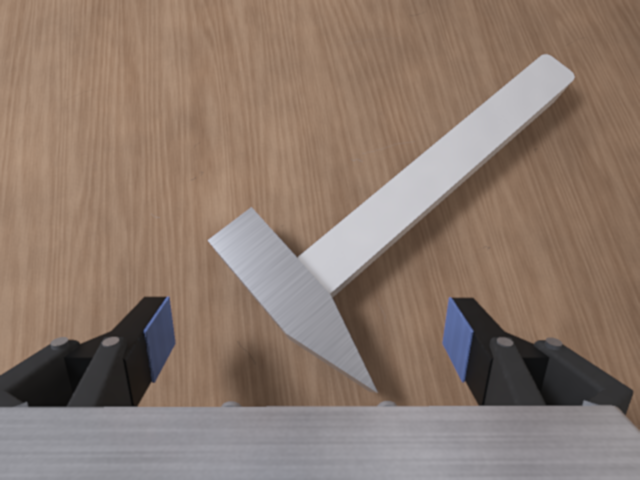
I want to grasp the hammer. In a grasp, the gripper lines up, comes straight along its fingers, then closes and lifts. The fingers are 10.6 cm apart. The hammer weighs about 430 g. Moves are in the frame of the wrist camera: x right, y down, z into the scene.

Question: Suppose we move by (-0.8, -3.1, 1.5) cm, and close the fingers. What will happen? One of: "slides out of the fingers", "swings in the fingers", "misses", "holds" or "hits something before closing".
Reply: misses

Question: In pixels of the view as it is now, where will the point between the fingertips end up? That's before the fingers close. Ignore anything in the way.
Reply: (291, 240)
